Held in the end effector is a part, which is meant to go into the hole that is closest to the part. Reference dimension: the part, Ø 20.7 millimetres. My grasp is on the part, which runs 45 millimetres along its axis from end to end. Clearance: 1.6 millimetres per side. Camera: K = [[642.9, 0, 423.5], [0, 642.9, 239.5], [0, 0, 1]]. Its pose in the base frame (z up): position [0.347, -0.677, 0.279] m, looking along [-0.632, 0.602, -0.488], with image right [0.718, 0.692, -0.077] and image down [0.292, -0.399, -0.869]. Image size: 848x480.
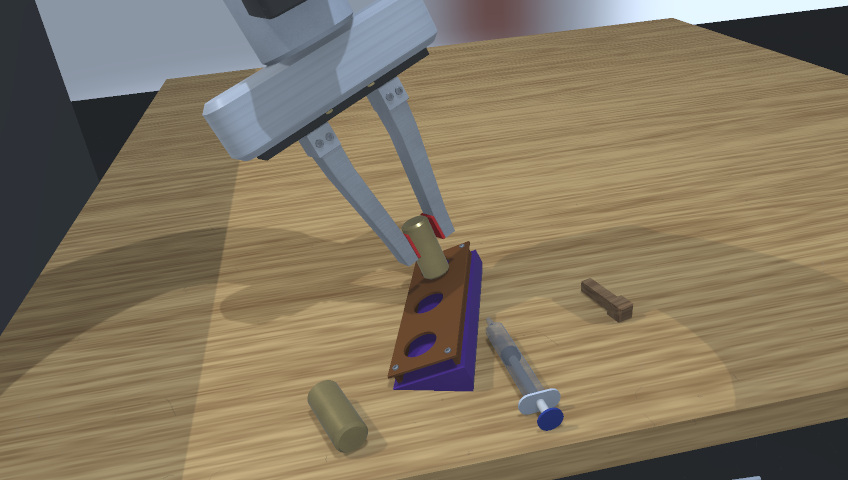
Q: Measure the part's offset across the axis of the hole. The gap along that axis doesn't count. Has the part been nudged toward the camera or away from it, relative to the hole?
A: Toward it
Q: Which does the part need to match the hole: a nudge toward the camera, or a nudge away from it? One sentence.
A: It needs a nudge away from the camera.
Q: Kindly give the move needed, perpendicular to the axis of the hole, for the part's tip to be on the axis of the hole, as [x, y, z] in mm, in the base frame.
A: [-10.9, 8.1, -1.6]
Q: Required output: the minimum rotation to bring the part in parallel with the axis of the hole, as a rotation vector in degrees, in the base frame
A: [5, -1, 2]
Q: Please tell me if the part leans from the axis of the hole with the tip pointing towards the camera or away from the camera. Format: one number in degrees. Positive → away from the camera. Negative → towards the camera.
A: -3
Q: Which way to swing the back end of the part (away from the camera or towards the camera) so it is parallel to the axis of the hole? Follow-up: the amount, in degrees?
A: towards, 3°
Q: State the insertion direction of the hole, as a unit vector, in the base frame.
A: [0.31, 0.23, -0.92]
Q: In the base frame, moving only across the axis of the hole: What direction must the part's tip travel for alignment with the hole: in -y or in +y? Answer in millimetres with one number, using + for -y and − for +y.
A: -8.1
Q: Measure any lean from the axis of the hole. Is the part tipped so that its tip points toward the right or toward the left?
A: Its tip points toward the left.
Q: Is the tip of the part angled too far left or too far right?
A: Too far left
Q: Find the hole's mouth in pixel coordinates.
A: (435, 267)
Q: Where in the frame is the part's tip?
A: (437, 272)
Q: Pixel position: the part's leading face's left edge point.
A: (427, 277)
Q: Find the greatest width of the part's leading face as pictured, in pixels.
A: 23 px
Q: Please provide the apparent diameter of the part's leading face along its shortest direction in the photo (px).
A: 9 px
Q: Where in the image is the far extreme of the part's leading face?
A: (435, 269)
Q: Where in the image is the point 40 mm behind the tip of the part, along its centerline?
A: (416, 227)
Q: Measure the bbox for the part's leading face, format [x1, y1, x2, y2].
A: [426, 266, 447, 279]
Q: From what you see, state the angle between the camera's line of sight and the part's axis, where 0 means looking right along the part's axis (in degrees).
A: 66°
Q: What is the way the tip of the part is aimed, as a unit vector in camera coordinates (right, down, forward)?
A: [0.39, 0.85, 0.35]
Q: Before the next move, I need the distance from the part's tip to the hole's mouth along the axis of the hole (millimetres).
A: 1.4 mm
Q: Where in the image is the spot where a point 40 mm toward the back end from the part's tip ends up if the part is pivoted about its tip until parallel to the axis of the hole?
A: (412, 230)
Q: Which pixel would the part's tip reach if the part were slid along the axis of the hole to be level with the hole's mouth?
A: (438, 274)
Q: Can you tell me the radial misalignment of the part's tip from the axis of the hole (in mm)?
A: 13.6 mm
